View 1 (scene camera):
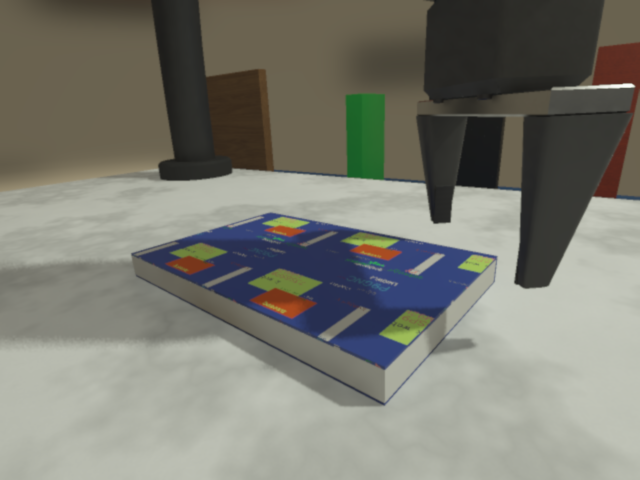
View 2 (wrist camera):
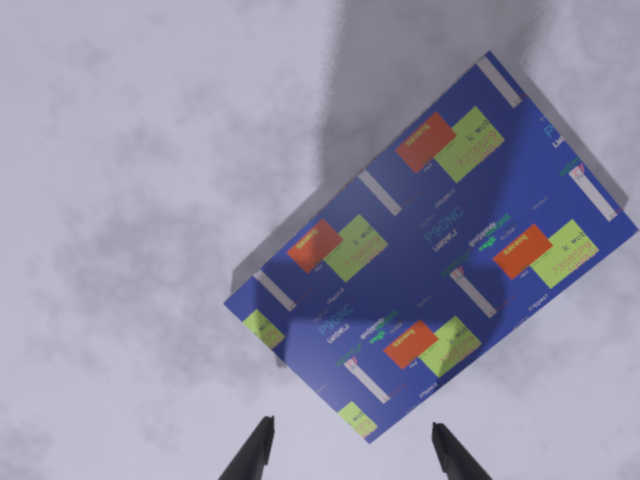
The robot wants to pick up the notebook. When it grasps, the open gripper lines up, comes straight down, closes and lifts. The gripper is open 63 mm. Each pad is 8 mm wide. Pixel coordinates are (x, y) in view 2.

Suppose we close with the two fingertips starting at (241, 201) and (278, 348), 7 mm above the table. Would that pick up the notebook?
No.
